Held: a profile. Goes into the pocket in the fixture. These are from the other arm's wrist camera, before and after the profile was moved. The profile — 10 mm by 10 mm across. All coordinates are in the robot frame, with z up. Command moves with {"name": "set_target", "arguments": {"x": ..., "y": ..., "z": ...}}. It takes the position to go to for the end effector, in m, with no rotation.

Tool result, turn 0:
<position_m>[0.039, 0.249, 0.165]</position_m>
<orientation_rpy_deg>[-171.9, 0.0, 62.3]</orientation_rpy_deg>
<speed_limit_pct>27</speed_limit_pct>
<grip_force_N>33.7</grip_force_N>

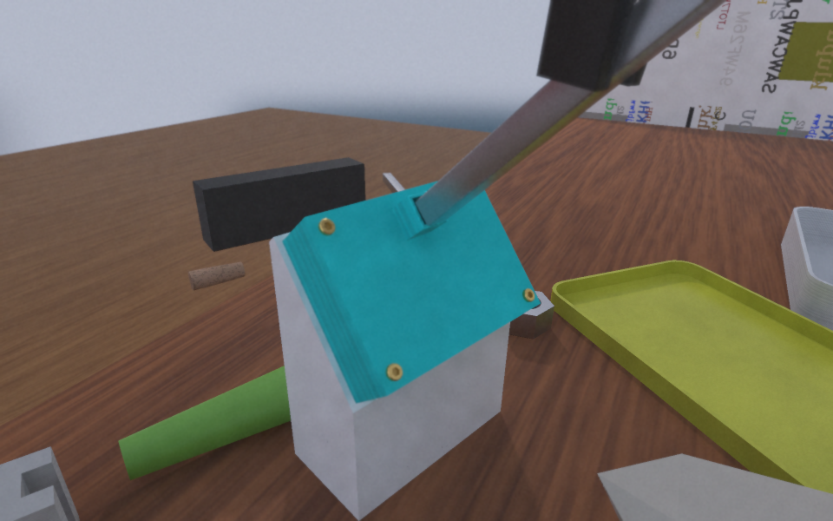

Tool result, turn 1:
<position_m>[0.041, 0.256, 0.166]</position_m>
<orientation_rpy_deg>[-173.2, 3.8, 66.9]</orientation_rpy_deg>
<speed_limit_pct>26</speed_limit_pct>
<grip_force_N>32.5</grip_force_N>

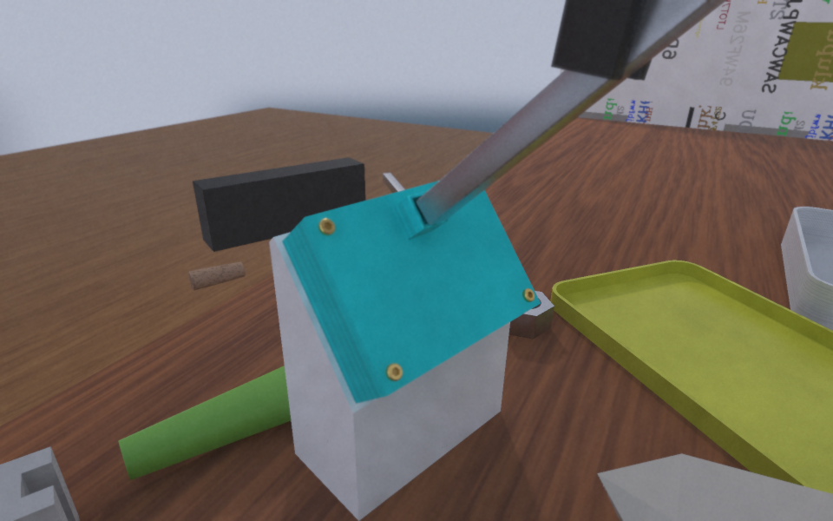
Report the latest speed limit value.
26%
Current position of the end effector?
[0.041, 0.256, 0.166]
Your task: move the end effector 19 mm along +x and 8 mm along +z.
{"name": "set_target", "arguments": {"x": 0.060, "y": 0.256, "z": 0.174}}
